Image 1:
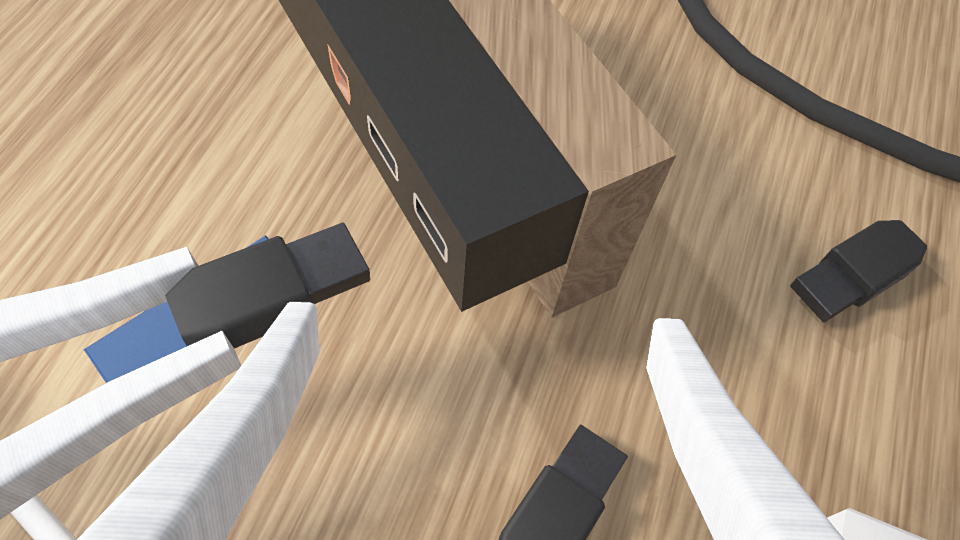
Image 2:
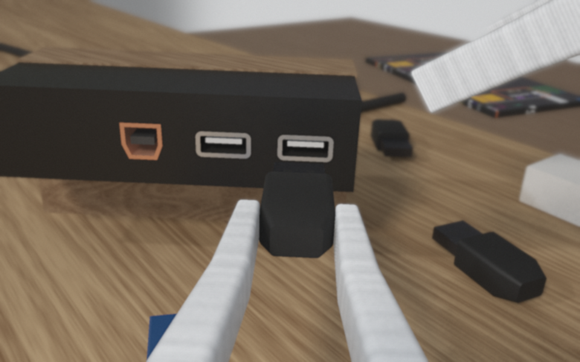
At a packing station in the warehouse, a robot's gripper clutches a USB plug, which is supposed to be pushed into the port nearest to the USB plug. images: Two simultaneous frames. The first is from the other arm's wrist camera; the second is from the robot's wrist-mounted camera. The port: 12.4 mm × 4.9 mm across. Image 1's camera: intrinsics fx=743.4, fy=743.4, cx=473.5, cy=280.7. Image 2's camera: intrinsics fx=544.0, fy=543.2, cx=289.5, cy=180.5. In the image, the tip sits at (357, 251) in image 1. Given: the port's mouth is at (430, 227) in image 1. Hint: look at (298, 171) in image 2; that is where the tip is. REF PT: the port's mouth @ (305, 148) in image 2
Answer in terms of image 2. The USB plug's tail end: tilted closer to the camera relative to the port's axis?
Yes
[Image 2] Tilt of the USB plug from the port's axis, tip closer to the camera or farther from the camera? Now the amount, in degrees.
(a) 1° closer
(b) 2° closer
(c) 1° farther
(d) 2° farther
d
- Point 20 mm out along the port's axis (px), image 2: (304, 180)
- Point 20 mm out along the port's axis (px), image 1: (335, 267)
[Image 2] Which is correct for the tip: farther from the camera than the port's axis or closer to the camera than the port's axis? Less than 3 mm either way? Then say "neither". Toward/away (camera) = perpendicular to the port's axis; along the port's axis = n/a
neither
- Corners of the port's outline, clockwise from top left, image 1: (416, 197), (445, 245), (444, 258), (416, 211)
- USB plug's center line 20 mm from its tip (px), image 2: (297, 207)
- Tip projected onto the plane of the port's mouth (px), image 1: (427, 221)
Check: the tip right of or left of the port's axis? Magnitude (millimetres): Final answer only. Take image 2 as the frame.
1.4 mm left
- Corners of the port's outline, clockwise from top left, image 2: (282, 139), (329, 140), (328, 158), (281, 156)
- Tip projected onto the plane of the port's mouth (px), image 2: (299, 148)
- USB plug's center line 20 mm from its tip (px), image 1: (256, 291)
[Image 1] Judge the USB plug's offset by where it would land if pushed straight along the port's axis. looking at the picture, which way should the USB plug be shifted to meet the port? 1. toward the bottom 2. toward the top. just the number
1
